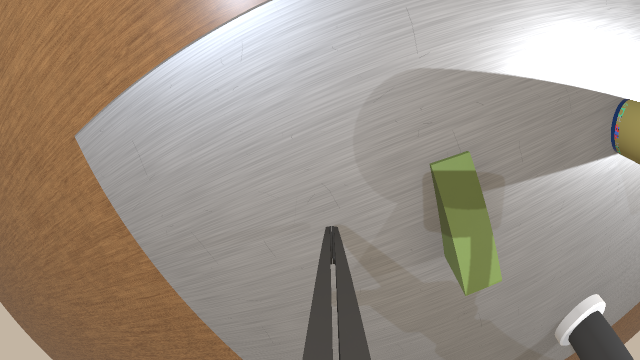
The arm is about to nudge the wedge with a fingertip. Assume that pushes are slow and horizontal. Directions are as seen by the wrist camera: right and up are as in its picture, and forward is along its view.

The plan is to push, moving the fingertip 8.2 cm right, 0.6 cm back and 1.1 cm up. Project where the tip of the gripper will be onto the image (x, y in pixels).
(455, 210)

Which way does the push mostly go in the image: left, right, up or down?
right

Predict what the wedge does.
It slides, and turns clockwise by about 20° (seen from above).

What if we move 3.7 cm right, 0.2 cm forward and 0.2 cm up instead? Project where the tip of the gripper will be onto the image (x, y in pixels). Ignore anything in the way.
(387, 225)

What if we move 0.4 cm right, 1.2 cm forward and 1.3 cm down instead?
(337, 244)
